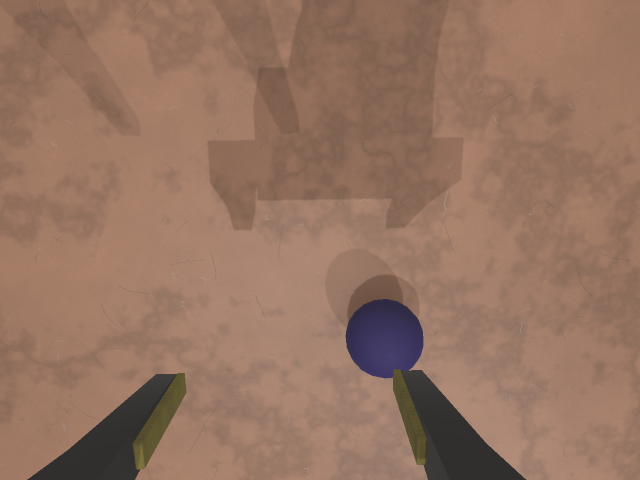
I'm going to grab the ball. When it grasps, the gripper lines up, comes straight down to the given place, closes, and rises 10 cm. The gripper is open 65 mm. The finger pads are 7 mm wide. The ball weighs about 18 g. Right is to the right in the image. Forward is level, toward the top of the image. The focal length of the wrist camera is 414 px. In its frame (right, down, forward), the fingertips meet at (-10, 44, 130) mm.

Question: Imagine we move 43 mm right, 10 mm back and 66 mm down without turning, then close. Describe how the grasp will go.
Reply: It slips out of the fingers as they lift.
